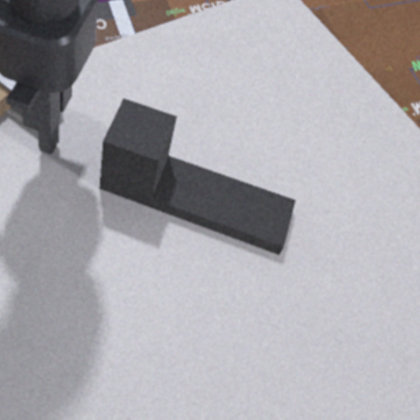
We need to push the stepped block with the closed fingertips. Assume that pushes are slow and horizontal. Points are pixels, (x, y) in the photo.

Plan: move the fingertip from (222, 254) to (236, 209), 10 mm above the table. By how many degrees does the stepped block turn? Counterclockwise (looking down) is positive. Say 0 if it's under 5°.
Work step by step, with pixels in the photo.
In the photo, it goes mostly up.
The center of mass is at (165, 170). Projected to the push's height, it's at (163, 180).
The push's line passes right of the center of mass.
Pushing up, right of the center of mass, turns it counterclockwise.
Answer: 19
